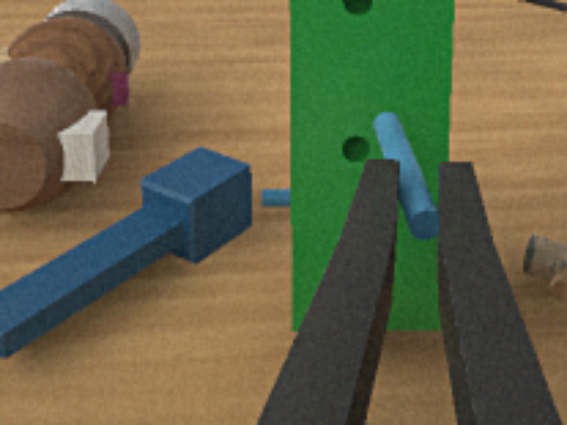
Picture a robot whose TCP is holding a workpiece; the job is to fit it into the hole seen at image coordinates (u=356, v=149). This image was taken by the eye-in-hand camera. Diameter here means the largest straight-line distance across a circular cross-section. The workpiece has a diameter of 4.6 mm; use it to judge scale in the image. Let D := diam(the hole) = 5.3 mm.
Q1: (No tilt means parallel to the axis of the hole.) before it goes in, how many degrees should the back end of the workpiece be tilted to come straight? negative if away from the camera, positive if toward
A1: -3.0°
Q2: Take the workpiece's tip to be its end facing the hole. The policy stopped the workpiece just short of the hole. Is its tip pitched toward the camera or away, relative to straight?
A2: Its tip is pitched away from the camera.
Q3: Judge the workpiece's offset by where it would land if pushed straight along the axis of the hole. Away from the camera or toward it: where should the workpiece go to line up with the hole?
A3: Away from it
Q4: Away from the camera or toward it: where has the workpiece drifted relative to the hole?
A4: Toward it
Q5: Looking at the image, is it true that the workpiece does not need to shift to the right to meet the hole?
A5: Yes
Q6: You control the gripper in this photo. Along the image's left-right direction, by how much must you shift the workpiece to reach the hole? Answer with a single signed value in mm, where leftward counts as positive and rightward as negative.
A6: +5 mm
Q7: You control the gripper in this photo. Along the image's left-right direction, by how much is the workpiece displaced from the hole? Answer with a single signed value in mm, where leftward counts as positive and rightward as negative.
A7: -5 mm
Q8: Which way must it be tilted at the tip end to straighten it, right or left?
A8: right
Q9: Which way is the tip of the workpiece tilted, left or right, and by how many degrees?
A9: Left, 8.1 degrees
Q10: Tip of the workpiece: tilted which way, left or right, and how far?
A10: 8.1° to the left
